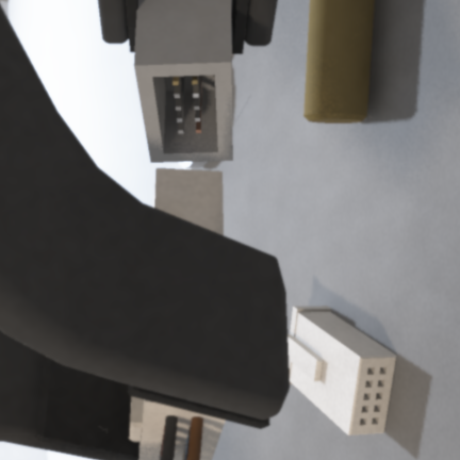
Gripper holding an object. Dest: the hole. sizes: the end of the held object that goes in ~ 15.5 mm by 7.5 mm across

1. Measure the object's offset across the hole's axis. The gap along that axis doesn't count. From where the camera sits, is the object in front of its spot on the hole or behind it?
in front
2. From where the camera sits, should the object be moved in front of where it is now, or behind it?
behind
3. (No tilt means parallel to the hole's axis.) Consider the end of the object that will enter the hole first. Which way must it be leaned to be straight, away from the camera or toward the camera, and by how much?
Toward the camera, 4°
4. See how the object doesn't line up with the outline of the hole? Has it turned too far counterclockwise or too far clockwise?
clockwise
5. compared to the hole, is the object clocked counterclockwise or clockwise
clockwise
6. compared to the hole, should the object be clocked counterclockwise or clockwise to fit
counterclockwise
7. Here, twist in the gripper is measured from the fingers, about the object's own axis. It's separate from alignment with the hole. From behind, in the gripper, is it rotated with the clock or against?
against
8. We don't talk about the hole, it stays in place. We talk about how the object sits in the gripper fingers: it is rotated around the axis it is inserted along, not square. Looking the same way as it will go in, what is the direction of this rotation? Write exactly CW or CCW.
CCW
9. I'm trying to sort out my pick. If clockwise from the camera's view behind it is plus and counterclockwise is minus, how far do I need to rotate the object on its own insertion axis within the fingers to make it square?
32°
